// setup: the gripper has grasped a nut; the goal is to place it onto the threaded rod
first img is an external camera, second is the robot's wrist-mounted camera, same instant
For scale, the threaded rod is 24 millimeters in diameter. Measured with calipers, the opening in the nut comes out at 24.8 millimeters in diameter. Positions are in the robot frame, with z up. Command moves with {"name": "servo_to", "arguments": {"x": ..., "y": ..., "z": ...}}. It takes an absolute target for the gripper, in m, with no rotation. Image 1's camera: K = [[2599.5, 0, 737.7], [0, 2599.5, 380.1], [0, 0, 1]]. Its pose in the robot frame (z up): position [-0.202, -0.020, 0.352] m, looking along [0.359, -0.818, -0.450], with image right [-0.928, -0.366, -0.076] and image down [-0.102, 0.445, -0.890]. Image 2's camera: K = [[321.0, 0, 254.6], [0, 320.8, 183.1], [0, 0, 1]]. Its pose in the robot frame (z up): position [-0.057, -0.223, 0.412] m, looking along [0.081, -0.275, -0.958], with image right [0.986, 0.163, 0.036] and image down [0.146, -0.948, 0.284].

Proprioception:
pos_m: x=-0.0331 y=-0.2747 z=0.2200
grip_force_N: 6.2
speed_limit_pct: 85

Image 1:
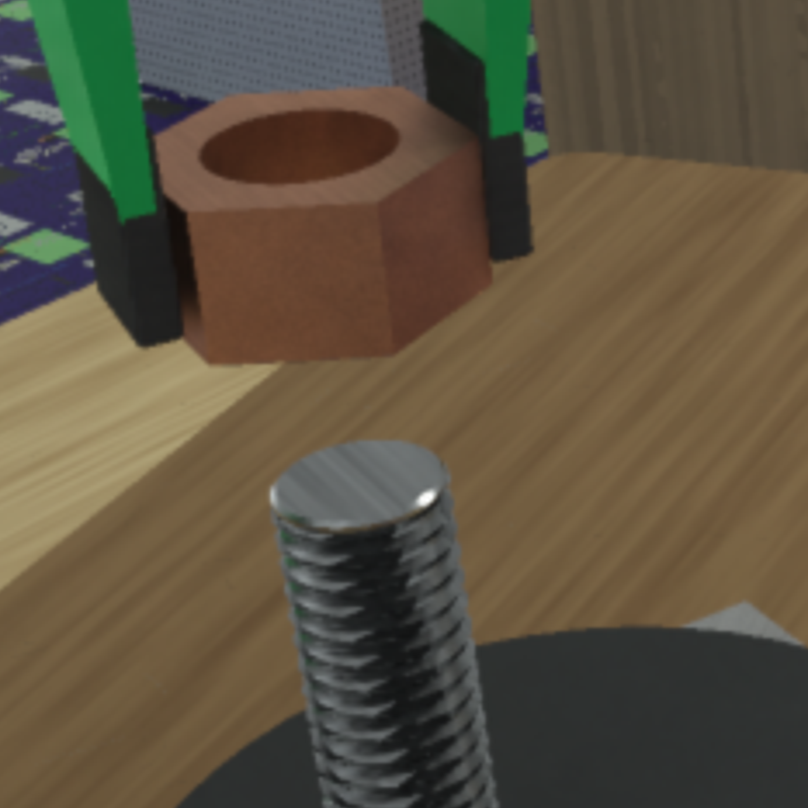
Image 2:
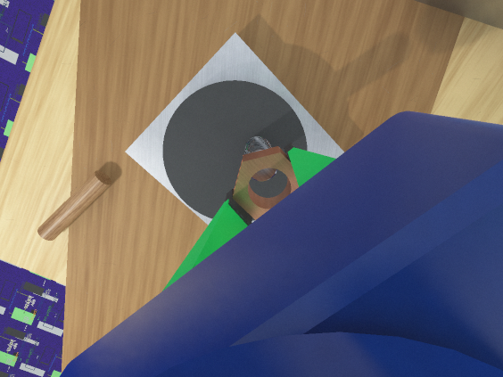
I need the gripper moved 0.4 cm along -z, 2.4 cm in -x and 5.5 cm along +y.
{"name": "servo_to", "arguments": {"x": -0.0571, "y": -0.2197, "z": 0.2160}}
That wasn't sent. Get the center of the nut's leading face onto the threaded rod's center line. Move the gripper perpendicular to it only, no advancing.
{"name": "servo_to", "arguments": {"x": -0.0361, "y": -0.2724, "z": 0.2200}}
